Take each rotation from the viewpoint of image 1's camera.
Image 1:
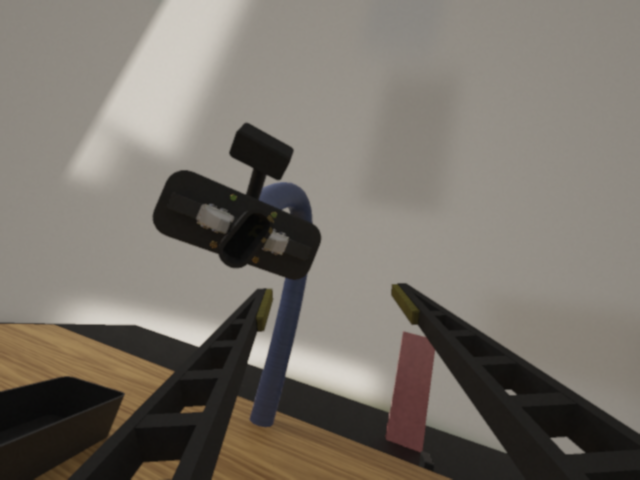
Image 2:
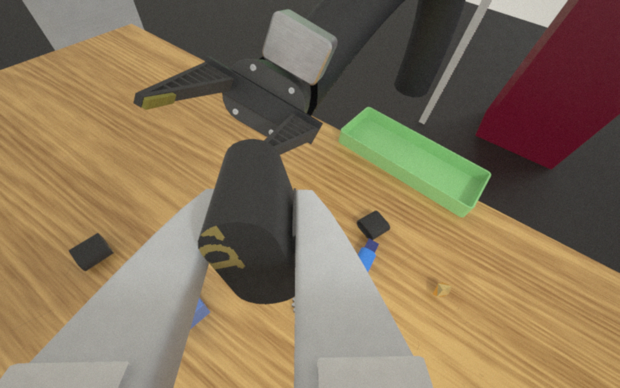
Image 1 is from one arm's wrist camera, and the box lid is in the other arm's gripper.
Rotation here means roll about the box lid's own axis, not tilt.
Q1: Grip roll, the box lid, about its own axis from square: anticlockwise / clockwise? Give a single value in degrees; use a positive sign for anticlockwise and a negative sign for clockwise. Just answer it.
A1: -16
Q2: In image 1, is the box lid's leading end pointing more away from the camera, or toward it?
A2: toward
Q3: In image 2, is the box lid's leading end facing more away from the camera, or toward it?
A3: away
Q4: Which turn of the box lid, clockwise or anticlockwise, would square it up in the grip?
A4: anticlockwise
